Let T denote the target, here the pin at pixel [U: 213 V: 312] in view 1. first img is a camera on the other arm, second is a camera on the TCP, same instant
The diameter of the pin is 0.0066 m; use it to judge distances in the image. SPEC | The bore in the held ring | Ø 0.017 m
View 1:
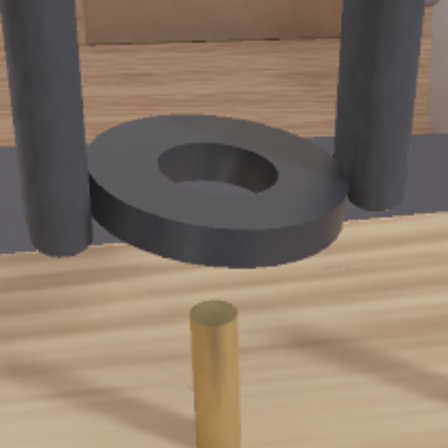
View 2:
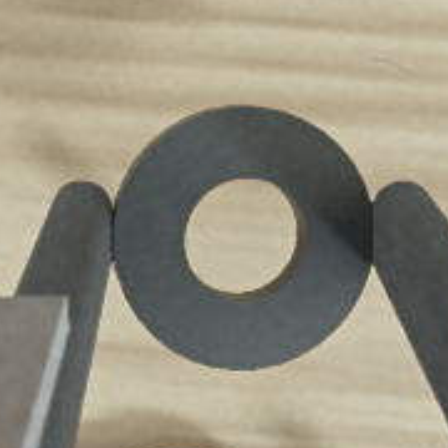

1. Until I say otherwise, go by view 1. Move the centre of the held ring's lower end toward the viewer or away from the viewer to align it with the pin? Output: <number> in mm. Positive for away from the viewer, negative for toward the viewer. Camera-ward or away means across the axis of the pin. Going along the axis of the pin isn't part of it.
-18.7

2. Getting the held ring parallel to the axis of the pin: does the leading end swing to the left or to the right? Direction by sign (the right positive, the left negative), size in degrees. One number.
8

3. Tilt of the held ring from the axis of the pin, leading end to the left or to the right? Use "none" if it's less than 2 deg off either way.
left

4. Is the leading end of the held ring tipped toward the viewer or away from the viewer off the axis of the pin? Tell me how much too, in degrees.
3 deg toward

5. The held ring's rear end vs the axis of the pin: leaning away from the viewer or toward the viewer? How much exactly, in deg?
3 deg away
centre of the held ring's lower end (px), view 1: (213, 207)
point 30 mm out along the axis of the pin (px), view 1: (205, 101)
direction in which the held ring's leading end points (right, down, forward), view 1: [-0.11, 0.76, 0.64]
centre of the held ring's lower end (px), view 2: (238, 233)
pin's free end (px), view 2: (206, 346)
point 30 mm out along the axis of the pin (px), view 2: (209, 416)
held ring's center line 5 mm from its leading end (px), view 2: (245, 239)
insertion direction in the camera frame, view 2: [0.00, -0.13, 0.99]
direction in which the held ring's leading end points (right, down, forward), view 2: [-0.15, -0.10, 0.98]
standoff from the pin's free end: 5.5 mm
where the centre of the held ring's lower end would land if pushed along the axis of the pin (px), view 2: (236, 226)
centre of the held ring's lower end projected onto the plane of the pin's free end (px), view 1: (215, 241)

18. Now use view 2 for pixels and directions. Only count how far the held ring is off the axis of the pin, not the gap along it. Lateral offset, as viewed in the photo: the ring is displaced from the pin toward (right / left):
Right

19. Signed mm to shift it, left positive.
4.5 mm
